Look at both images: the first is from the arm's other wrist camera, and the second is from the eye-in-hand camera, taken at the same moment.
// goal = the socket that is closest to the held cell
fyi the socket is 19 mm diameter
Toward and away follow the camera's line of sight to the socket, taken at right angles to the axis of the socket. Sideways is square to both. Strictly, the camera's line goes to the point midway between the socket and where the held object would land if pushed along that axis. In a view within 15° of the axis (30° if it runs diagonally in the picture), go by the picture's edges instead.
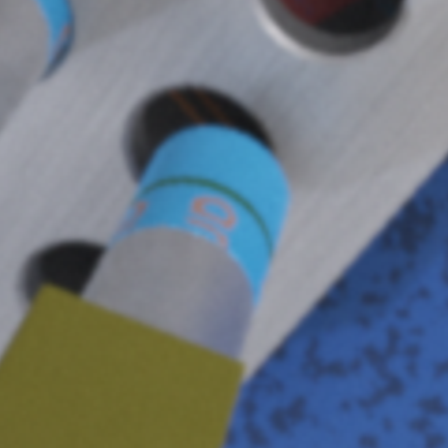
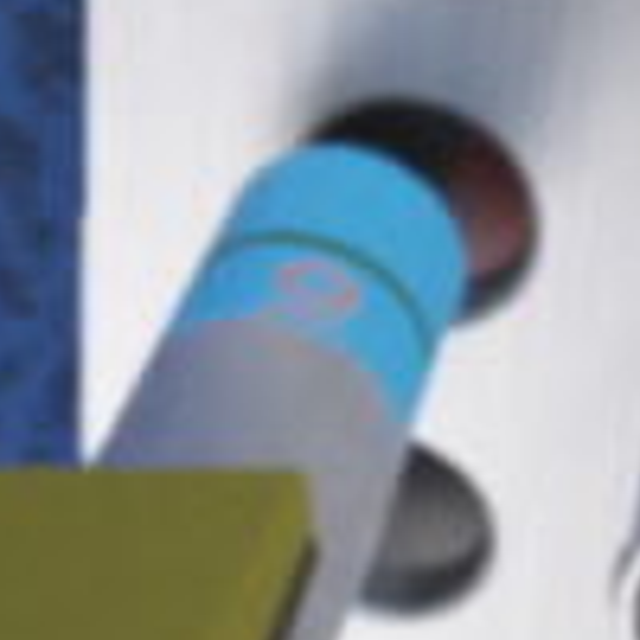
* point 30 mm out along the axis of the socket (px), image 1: (147, 271)
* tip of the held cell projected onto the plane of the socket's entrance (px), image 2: (361, 218)
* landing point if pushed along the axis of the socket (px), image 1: (228, 168)
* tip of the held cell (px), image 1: (220, 189)
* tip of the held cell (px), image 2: (345, 254)
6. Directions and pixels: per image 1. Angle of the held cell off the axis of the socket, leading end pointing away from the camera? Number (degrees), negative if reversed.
0.0
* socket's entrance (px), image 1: (200, 155)
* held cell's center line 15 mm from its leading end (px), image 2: (302, 352)
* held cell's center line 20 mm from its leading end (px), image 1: (187, 267)
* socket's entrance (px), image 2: (412, 218)
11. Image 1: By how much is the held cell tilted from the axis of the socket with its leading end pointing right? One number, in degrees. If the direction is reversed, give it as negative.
0.0
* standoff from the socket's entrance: 6.1 mm
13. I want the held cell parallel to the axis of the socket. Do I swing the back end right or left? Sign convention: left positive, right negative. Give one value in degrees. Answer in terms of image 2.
0.0
